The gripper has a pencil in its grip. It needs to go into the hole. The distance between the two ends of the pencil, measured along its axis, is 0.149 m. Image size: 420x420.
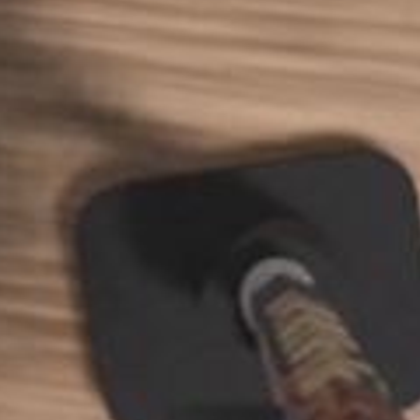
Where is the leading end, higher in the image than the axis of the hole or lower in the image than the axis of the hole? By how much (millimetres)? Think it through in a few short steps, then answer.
Leading end at (277, 294), hole at (275, 313)
Gap along the axis ≈ 2.0 mm
Pushed straight in, it lands at (278, 292)
Its miss has a component of 20.9 px toward the top of the picture
Scale that way ≈ 6.85 px/mm
Offset = 20.9 / 6.85 = 3.1 mm
So: Higher, 3.1 mm

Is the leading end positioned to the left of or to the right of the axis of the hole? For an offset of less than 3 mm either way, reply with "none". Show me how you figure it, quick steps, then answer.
Leading end at (277, 294), hole at (275, 313)
Gap along the axis ≈ 2.0 mm
Pushed straight in, it lands at (278, 292)
Its miss has a component of 3.1 px right
Scale that way ≈ 6.92 px/mm
Offset = 3.1 / 6.92 = 0.4 mm
So: none
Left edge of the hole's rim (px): (231, 313)
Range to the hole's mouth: 21.3 cm
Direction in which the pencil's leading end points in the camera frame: [-0.13, -0.21, 0.97]
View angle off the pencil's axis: 9°
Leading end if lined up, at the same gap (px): (274, 315)
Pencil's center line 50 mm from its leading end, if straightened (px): (248, 359)
